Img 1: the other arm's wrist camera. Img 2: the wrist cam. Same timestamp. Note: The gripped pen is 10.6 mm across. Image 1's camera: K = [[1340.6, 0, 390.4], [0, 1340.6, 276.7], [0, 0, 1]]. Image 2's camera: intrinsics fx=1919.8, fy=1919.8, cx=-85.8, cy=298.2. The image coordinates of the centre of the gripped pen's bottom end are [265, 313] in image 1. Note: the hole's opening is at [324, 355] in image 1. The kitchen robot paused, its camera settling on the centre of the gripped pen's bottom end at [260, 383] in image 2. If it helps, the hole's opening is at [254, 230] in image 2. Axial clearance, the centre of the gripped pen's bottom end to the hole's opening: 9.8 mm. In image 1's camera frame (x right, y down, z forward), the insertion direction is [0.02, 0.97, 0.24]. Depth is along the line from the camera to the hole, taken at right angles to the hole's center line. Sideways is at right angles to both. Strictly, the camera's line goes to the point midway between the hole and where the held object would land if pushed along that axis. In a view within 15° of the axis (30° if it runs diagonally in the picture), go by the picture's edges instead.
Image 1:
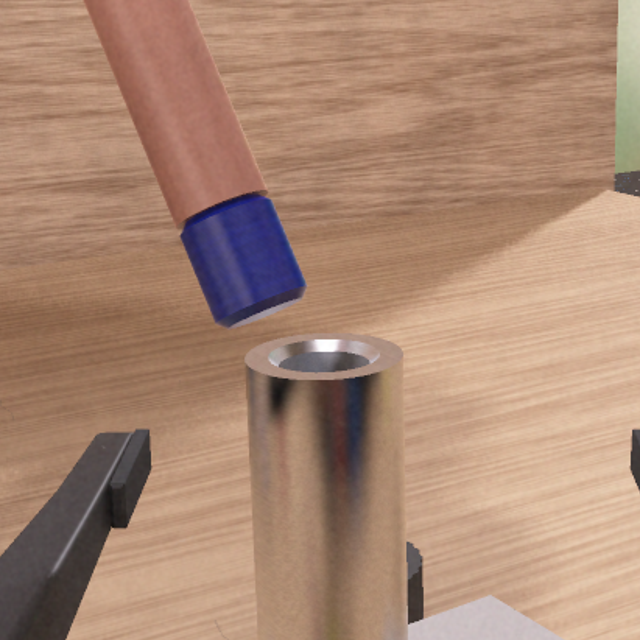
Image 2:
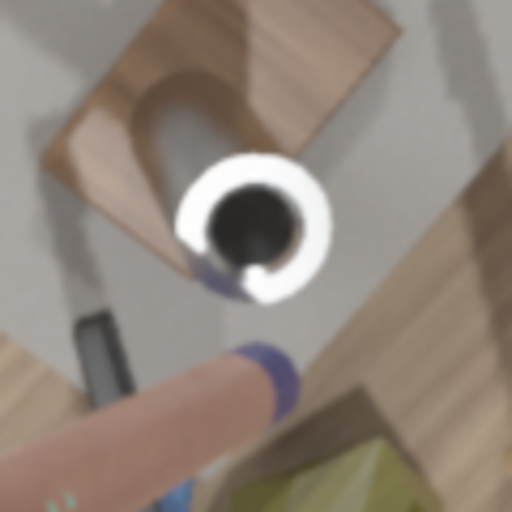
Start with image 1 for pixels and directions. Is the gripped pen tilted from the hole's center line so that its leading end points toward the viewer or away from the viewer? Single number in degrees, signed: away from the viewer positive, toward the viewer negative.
-20
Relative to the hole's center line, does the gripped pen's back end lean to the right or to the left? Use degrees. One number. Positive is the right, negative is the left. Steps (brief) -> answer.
Leading end at [265, 313]
30 mm back along its center line: [160, 58]
If it were straight, that would be at [252, 29]
The difference has a component of 99.5 px to the left
At about 9.59 px/mm, that's 99.5 / 9.59 = 10.4 mm
Its back end leans asin(10.4 / 30) = 20° that way, so its leading end points to the right
Final answer: -20
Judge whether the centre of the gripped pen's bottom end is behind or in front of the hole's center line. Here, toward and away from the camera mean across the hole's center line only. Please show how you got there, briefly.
Image 1: leading end at [265, 313], hole at [324, 355]
Image 2: leading end at [260, 383], hole at [254, 230]
Let g be the gap along the axis, d the offset away from image 1's camera, and s the offset to the right in image 1
s ≈ -6.5 mm
In image 1 it looks 4.7 mm out along the axis: 0.96 g + 0.3 d + 0.01 s = 4.7
In image 2 it looks 16.5 mm out along the axis: 0.31 g - 0.93 d + 0.19 s = 16.5
Solving: g = 9.9 mm, d = -15.8 mm
Final answer: In front
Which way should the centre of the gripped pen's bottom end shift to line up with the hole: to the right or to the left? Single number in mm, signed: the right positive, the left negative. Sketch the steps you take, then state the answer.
Leading end at [265, 313], hole at [324, 355]
Gap along the axis ≈ 9.8 mm
Pushed straight in, it lands at [269, 400]
Its miss has a component of 56.5 px to the left
Scale that way ≈ 8.75 px/mm
Offset = 56.5 / 8.75 = 6.5 mm
Final answer: +6.5
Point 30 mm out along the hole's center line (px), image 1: [315, 105]
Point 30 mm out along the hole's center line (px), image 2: [299, 300]
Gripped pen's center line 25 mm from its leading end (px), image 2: [198, 416]
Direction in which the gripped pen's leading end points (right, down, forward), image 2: [0.44, -0.11, 0.89]
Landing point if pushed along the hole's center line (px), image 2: [247, 357]
